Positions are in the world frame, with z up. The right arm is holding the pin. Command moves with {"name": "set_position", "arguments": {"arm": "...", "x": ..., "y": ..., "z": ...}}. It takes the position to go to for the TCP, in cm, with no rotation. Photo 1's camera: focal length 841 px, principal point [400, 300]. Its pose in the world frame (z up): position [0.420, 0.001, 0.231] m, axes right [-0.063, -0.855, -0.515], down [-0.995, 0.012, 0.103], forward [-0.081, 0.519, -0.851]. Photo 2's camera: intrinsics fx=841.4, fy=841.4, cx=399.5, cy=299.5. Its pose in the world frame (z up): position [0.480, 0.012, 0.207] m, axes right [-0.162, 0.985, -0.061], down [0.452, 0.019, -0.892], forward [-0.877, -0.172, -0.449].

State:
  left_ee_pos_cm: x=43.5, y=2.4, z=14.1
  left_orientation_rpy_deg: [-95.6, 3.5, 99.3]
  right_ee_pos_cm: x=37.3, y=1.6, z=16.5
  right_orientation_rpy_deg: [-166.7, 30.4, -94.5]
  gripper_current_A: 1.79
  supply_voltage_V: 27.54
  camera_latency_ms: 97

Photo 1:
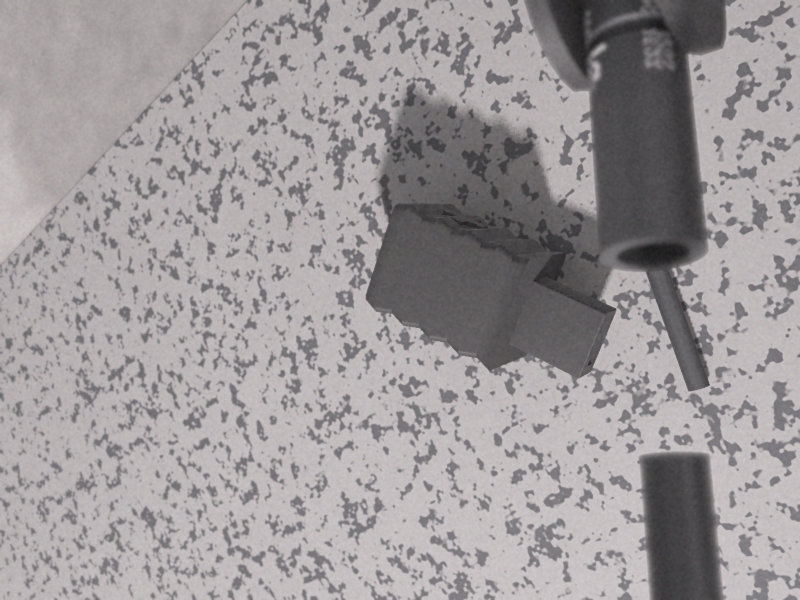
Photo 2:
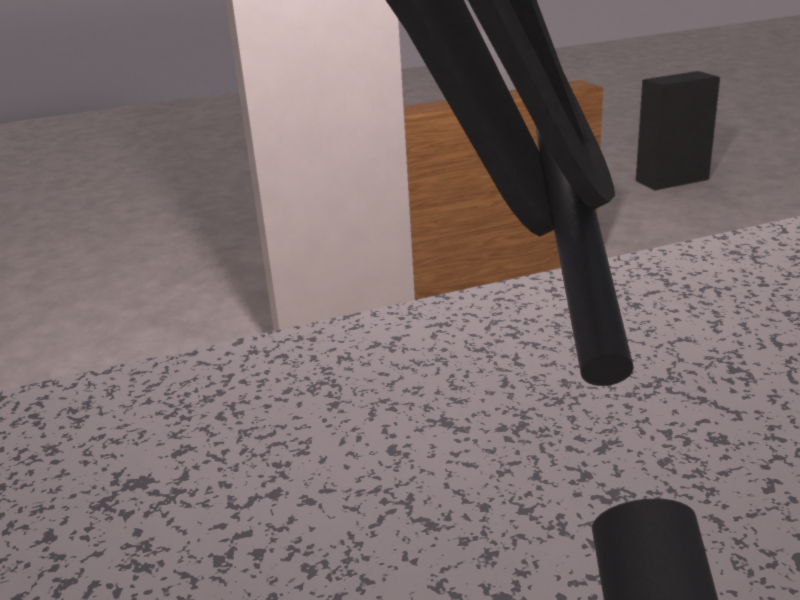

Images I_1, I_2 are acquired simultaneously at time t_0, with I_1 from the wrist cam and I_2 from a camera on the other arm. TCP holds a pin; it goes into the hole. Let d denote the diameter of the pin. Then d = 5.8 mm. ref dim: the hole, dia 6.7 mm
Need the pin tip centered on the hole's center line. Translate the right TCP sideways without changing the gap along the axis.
{"name": "set_position", "arguments": {"arm": "right", "x": 37.3, "y": 1.6, "z": 16.5}}
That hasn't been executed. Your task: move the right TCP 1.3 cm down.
{"name": "set_position", "arguments": {"arm": "right", "x": 37.3, "y": 1.6, "z": 15.2}}
